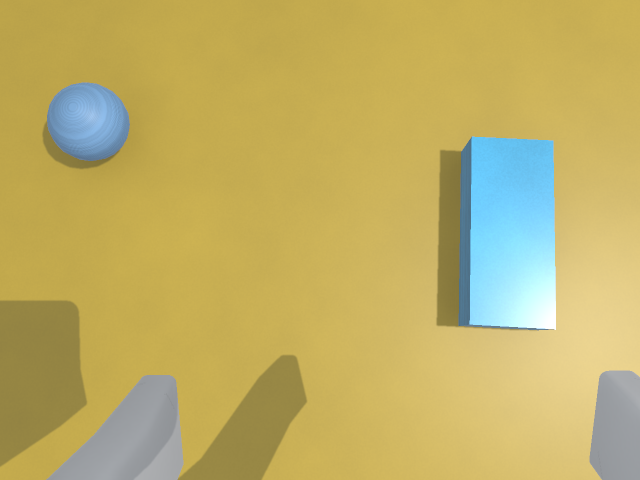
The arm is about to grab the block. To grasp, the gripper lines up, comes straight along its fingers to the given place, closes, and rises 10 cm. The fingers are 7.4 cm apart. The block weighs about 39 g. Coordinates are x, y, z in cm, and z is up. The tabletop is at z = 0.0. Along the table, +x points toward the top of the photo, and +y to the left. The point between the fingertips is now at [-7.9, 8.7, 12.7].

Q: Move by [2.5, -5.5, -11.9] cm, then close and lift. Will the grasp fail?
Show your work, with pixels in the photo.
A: Open fingertips: [401, 313] and [593, 311]
Their height above the table: 0.8 cm
Way in: clear.
The fingers overlap it by 1.2 cm from their tips.
Width at the pads: 3.2 cm
Once gripped, the pads press on it head-on.
Weight: about 39 g
Center of mass: [505, 234]
The pads can hold that.
Answer: No.
